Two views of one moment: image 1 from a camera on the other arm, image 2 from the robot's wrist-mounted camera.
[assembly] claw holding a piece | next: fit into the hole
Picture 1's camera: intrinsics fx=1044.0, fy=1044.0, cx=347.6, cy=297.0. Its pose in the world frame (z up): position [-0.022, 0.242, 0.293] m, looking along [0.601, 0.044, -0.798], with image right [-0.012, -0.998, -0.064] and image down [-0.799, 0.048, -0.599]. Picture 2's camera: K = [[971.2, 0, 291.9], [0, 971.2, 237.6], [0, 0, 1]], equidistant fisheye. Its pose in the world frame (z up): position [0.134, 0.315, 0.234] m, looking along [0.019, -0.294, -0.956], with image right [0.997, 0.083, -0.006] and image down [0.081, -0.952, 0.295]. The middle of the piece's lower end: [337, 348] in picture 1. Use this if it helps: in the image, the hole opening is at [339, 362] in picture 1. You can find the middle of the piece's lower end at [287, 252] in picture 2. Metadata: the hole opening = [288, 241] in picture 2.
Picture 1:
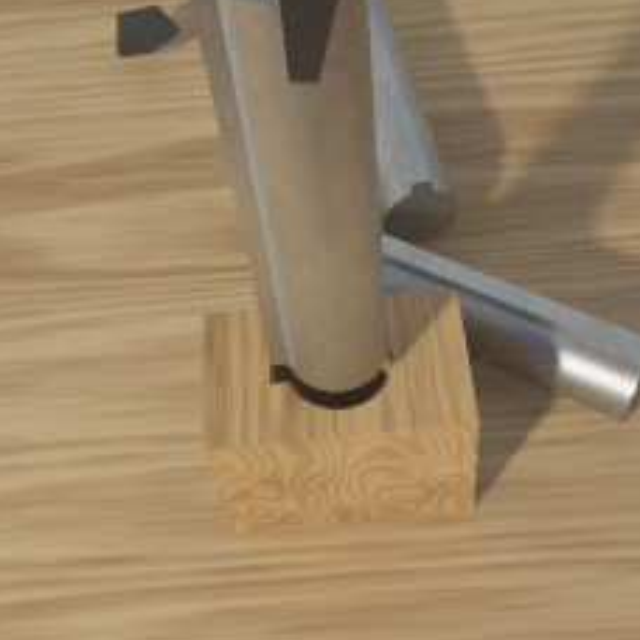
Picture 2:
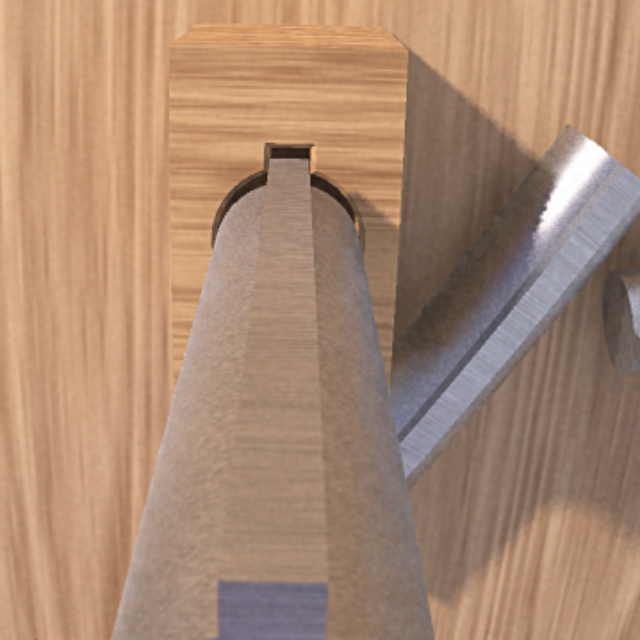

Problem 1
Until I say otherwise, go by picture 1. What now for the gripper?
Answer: It's lined up and straight, so guide it straight in.
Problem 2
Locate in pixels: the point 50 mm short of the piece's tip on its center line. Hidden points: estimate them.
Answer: [322, 227]
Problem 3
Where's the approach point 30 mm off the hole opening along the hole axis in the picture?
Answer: [331, 297]
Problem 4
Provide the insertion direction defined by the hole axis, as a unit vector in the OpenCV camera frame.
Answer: [0.06, 0.60, 0.80]
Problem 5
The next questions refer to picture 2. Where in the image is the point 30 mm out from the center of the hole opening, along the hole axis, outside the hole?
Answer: [286, 295]
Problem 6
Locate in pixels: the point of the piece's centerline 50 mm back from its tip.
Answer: [283, 364]
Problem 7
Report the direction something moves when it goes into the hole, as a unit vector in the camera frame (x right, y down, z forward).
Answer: [0.01, -0.29, 0.96]
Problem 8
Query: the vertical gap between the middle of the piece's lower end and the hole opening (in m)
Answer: 0.0073 m
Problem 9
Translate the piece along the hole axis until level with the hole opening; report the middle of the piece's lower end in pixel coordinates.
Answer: [287, 241]
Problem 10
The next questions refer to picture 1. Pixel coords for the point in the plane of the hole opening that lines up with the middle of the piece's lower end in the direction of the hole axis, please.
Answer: [339, 363]
